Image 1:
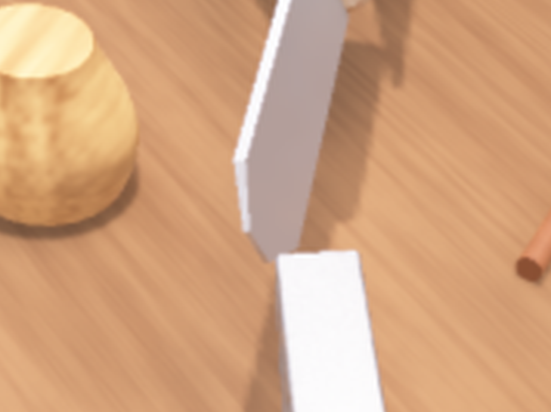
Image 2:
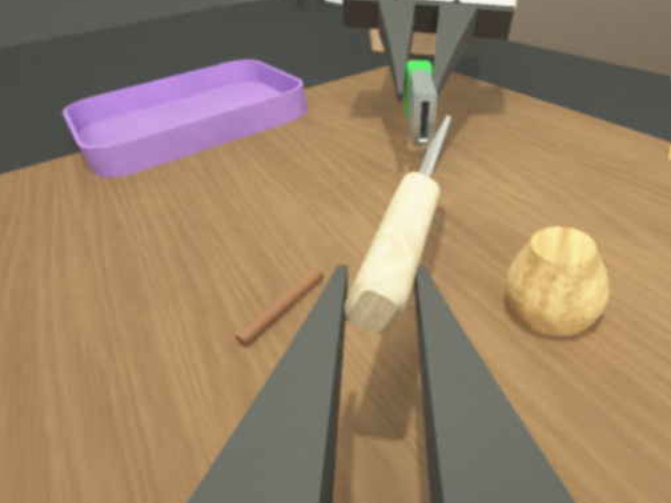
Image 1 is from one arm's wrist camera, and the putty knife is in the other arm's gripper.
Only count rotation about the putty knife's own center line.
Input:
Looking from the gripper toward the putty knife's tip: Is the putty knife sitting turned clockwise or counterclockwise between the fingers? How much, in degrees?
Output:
clockwise, 24 degrees
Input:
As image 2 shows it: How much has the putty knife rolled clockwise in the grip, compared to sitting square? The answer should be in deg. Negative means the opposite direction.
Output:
+24
